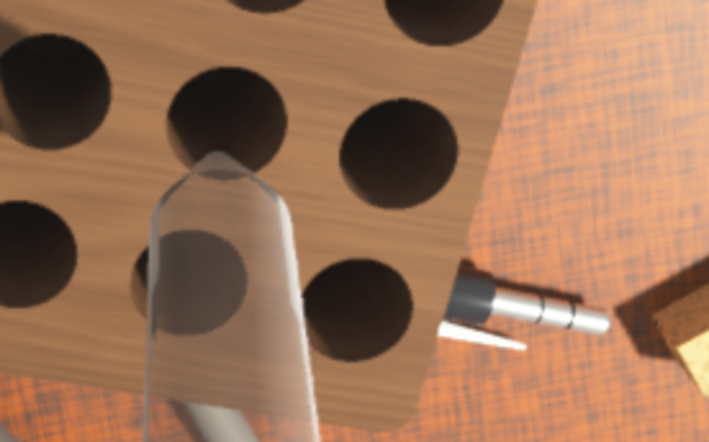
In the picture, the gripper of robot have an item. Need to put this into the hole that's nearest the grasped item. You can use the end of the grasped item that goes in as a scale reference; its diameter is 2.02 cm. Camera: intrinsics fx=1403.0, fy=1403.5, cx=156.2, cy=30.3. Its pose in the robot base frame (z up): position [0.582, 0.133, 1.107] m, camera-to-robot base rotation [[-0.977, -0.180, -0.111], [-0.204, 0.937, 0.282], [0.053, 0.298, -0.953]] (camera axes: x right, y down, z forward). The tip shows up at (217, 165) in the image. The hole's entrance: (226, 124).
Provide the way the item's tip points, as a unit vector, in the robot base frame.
[-0.04, -0.14, -0.99]
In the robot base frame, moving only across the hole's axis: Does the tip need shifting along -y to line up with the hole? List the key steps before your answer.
Move right ≈ 3.2 mm, along [-0.90, -0.44, 0.00]
Move to the far side ≈ 2.9 mm, along [-0.44, 0.90, 0.00]
y: 3.2 × -0.44 + 2.9 × 0.9 = 1.2 mm
=> no
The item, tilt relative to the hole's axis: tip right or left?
right
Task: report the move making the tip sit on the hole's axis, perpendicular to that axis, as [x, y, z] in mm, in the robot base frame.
[-4.1, 1.2, 0.0]
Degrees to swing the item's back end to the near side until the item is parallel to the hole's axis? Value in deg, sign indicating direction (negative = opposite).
6
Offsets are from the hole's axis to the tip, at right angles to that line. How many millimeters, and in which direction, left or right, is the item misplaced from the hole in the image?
3.2 mm, left
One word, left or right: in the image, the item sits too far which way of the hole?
left
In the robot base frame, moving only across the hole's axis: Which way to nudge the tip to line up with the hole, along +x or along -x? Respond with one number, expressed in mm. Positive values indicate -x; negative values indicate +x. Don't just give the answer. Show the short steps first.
Move right ≈ 3.2 mm, along [-0.90, -0.44, 0.00]
Move to the far side ≈ 2.9 mm, along [-0.44, 0.90, 0.00]
x: 3.2 × -0.9 + 2.9 × -0.44 = -4.2 mm
=> 4.2
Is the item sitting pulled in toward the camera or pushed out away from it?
Pulled in toward the camera, 2.9 mm.
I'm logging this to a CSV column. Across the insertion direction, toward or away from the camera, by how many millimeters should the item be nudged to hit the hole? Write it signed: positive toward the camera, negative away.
-2.9
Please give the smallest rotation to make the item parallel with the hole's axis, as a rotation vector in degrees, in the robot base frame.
[8, -2, 0]
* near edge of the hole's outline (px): (212, 68)
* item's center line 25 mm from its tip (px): (221, 258)
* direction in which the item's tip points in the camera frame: [0.01, -0.42, 0.91]
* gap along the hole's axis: 22.7 mm
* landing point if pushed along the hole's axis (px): (204, 113)
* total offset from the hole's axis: 4.3 mm
